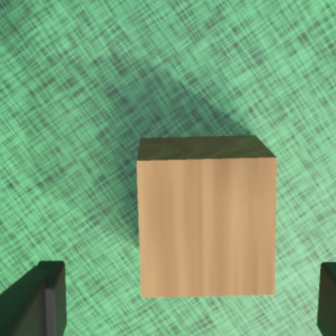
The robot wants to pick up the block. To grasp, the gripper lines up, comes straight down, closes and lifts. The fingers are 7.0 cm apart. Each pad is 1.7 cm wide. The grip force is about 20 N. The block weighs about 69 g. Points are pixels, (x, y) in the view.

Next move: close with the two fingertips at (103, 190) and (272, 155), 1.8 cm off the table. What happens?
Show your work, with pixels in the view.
Way in: clear.
The fingers overlap it by 2.6 cm from their tips.
Width at the pads: 5.1 cm
Once gripped, the pads press on it head-on.
Weight: about 69 g
Center of mass: (202, 210), 1.7 cm horizontally from the middle of where it's gripped
The pads can hold that.
Answer: It's held firmly, and lifts cleanly.
